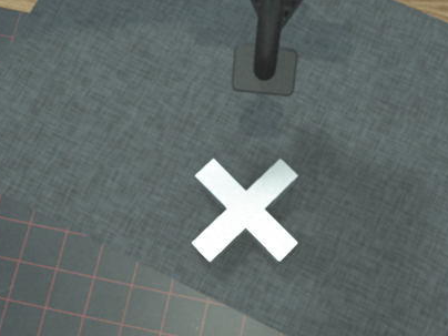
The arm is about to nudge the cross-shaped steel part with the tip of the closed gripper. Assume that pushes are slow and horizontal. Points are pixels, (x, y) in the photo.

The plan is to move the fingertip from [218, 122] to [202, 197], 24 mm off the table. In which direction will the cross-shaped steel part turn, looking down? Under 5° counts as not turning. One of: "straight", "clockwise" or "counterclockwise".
counterclockwise

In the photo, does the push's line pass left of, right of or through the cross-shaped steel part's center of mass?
Left of it

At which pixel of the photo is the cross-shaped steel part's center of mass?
[245, 212]

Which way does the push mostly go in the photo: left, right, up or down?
down
